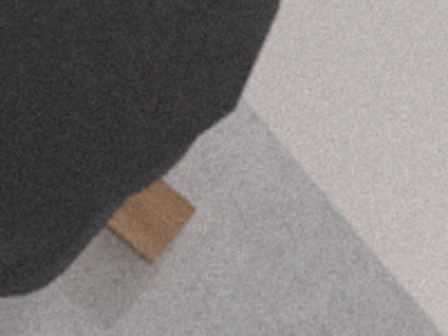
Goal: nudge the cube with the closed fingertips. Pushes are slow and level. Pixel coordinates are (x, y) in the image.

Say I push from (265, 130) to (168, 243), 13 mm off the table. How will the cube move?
It slides, and turns clockwise by about 60° (seen from above).
